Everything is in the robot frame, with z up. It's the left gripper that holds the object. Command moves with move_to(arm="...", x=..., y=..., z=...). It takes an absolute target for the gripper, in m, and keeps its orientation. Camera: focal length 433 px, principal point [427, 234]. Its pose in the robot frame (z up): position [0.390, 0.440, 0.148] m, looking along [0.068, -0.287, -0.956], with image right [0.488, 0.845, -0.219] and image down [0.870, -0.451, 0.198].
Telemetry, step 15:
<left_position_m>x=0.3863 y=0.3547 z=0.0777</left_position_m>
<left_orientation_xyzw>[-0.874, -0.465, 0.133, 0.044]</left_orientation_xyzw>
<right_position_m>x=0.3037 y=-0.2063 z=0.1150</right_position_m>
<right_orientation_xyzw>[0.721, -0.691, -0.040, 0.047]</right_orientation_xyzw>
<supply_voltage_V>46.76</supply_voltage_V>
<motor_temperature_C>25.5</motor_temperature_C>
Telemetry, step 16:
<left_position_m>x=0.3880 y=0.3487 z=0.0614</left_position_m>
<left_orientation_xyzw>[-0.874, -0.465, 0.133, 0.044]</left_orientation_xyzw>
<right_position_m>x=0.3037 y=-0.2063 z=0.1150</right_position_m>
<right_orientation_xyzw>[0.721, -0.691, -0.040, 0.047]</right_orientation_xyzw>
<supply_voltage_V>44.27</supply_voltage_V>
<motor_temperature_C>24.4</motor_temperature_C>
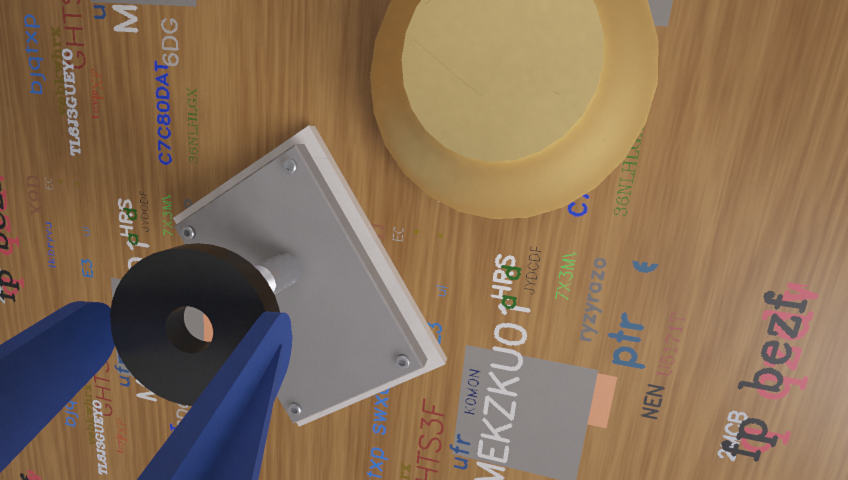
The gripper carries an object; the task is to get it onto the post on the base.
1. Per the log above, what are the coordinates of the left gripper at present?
x=0.3880 y=0.3487 z=0.0614
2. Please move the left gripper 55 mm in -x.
move_to(arm="left", x=0.3330, y=0.3487, z=0.0614)
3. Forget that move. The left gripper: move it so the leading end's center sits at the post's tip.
move_to(arm="left", x=0.3858, y=0.3483, z=0.0373)
